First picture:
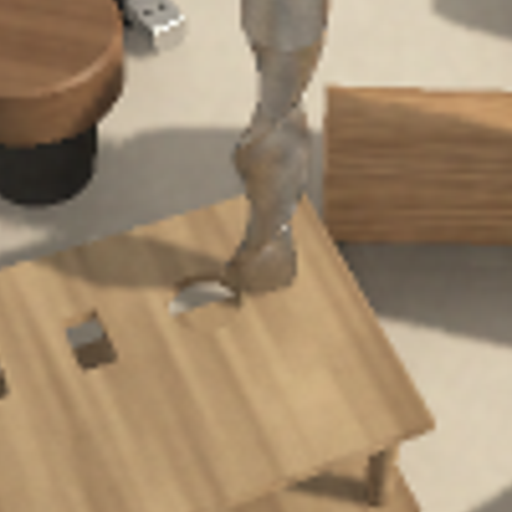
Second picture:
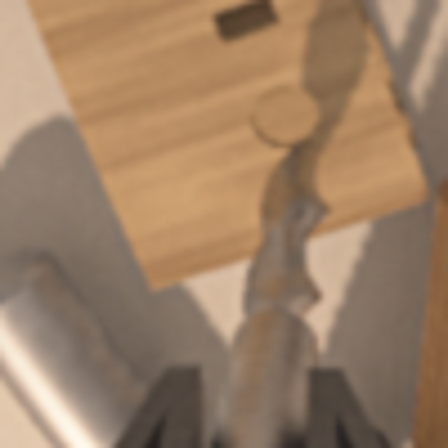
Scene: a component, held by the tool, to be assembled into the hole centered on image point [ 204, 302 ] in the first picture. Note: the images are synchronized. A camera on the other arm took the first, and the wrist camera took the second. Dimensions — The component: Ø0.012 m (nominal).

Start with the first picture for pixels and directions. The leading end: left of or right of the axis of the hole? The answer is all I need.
Right
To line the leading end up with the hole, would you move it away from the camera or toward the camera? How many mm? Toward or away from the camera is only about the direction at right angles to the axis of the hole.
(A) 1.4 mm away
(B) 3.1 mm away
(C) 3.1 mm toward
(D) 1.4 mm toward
C
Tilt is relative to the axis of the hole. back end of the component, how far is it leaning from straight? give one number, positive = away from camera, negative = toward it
-3.5°
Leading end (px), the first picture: (259, 276)
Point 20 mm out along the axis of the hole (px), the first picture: (202, 224)
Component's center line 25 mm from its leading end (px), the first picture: (268, 183)
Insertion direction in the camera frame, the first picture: [-0.10, 0.65, 0.75]
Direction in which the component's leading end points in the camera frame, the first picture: [-0.15, 0.60, 0.78]
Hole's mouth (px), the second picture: (285, 117)
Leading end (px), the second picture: (301, 168)
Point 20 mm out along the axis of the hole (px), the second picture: (284, 157)
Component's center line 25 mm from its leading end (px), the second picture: (292, 230)
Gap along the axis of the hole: 2.8 mm
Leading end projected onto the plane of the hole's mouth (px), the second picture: (301, 163)
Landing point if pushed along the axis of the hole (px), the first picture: (259, 286)
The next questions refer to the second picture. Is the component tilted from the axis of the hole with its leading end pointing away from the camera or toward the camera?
Toward
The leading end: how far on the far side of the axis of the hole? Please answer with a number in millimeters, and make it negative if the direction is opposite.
9.0
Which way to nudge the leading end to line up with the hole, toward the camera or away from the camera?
Toward
